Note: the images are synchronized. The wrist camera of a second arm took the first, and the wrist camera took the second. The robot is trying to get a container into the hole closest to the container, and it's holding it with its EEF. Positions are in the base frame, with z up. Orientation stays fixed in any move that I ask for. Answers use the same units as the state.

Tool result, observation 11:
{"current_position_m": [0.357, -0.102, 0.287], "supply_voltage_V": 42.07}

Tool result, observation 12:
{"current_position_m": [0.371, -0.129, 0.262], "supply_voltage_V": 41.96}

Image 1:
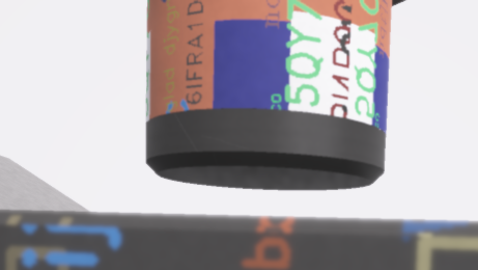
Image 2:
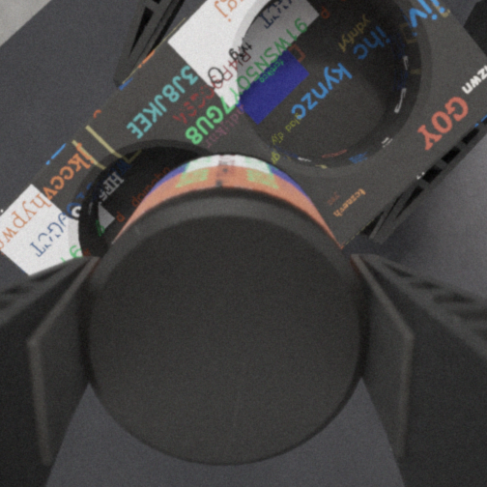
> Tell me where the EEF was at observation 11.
[0.357, -0.102, 0.287]
